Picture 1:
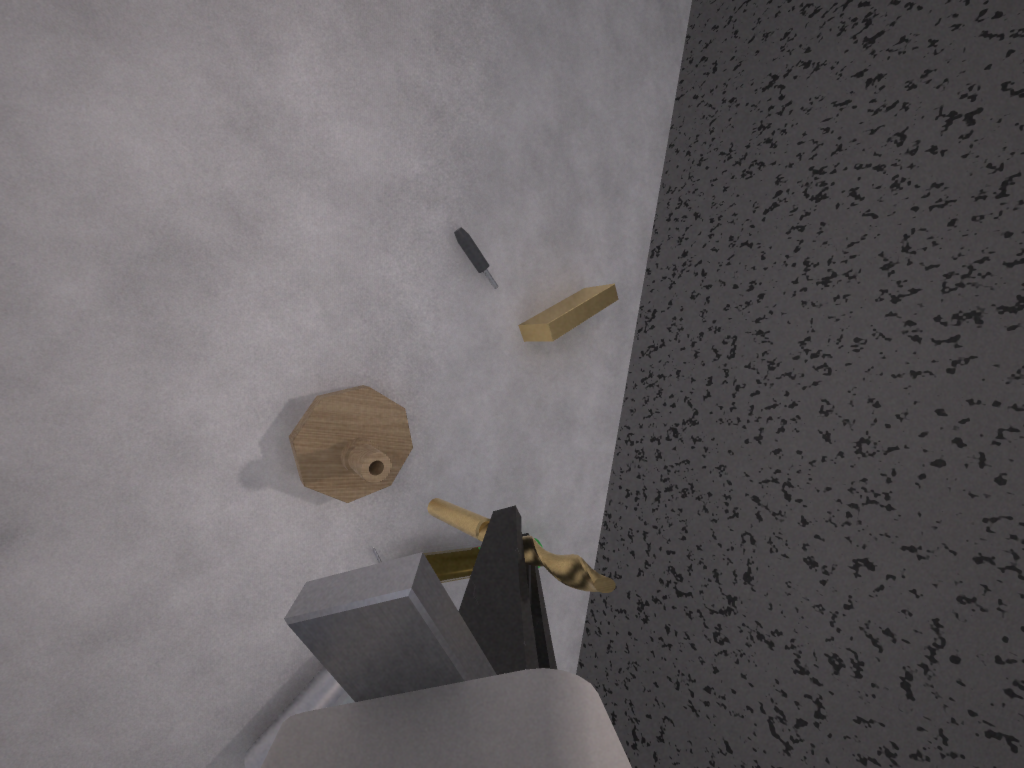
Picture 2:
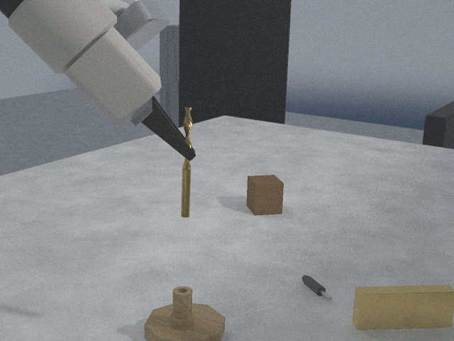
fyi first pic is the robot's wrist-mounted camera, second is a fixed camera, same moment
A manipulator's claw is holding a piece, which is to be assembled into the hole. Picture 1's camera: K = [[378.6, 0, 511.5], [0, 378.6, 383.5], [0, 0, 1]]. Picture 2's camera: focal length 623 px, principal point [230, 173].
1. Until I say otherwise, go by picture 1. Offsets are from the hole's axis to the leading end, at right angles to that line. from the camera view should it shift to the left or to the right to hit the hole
to the left
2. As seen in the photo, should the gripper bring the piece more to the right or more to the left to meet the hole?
It should bring it more to the left.
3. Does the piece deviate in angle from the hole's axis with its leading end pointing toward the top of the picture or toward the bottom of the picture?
Down
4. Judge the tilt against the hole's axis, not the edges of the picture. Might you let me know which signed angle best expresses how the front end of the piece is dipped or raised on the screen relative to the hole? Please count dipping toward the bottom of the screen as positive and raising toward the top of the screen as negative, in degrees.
+9°
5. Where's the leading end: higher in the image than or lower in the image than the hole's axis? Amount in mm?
0.8 mm higher
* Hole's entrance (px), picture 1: [376, 468]
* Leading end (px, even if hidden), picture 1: [435, 506]
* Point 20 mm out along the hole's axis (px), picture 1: [389, 477]
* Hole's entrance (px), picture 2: [182, 290]
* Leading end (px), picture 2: [185, 217]
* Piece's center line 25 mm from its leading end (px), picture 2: [186, 188]
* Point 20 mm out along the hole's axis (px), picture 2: [182, 269]
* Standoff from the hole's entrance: 68.9 mm
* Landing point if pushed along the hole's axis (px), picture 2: [184, 290]
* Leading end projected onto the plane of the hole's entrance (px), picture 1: [379, 466]
